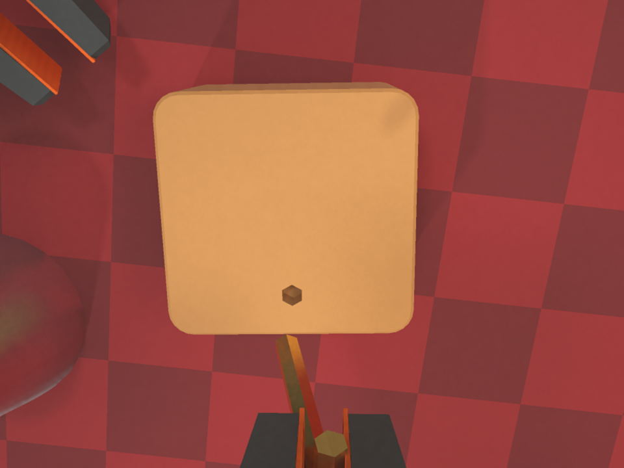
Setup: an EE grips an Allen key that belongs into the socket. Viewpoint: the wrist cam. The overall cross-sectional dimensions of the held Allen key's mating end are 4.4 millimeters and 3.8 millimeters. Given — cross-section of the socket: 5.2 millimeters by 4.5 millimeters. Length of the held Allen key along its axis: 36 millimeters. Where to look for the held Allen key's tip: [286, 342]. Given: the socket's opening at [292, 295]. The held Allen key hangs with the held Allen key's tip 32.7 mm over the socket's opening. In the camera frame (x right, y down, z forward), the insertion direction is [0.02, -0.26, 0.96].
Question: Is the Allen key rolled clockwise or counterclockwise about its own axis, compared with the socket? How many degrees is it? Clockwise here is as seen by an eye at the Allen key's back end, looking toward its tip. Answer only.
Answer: clockwise, 1°
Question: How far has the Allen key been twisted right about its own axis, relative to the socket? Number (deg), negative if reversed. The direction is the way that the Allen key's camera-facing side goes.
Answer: 1
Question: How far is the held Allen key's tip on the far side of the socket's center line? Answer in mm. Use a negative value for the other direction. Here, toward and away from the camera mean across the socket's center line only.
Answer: -3.4
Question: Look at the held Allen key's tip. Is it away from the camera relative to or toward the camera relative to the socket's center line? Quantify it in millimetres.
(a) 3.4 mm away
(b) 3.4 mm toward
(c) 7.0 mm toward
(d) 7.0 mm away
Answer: b
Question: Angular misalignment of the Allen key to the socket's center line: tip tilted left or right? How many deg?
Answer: left, 15°
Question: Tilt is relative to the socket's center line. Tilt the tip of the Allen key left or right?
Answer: Right
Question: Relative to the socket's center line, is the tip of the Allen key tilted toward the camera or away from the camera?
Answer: toward
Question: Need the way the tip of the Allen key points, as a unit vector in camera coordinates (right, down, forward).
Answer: [-0.20, -0.50, 0.84]
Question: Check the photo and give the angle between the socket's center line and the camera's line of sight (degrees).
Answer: 21°
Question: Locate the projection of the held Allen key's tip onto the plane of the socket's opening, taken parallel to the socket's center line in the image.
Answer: [294, 281]
